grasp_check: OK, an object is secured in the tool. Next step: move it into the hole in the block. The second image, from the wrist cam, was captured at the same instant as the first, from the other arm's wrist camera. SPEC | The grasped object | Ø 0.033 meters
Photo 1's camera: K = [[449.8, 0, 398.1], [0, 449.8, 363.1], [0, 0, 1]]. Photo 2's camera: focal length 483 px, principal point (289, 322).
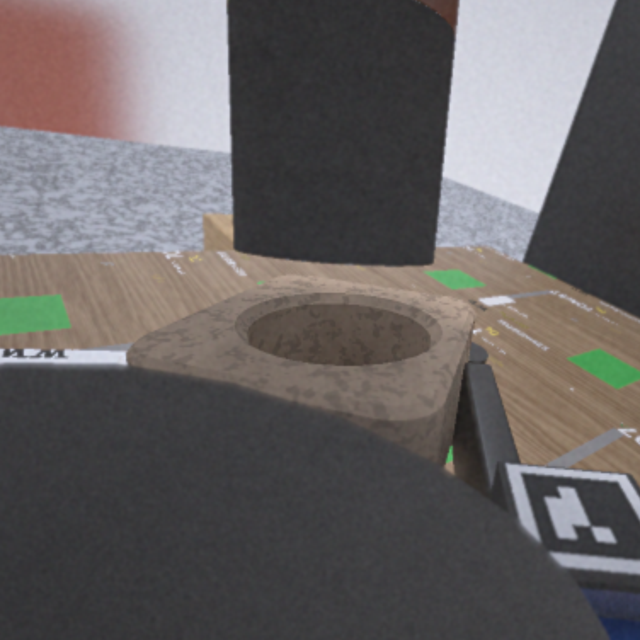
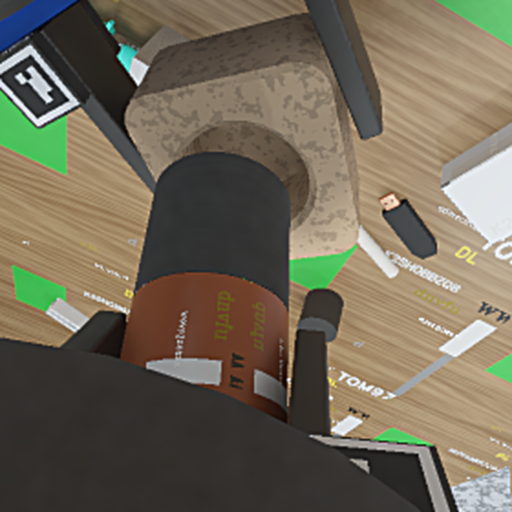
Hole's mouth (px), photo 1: (341, 322)
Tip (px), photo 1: (336, 256)
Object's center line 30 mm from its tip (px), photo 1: (344, 52)
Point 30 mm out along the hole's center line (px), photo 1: (346, 153)
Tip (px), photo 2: (223, 204)
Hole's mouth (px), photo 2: (244, 188)
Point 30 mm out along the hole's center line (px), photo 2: (226, 268)
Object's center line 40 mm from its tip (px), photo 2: (208, 350)
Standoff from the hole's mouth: 14 mm
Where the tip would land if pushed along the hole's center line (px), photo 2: (232, 169)
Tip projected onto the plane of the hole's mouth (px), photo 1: (335, 333)

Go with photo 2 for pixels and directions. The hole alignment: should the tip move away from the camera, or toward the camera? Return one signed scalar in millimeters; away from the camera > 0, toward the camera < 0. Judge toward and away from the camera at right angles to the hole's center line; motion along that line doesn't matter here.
5

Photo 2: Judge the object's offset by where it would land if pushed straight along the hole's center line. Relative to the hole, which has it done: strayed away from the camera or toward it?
toward

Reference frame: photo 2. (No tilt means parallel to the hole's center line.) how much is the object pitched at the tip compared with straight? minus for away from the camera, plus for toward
+6°

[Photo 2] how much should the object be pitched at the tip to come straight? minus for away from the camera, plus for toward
-6°

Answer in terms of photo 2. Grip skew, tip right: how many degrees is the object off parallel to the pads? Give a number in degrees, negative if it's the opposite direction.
-4

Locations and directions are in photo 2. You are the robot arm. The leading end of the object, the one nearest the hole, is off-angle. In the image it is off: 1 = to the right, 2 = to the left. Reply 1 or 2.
2

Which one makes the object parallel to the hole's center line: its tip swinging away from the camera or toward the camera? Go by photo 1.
Away

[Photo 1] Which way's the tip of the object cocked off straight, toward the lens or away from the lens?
Toward
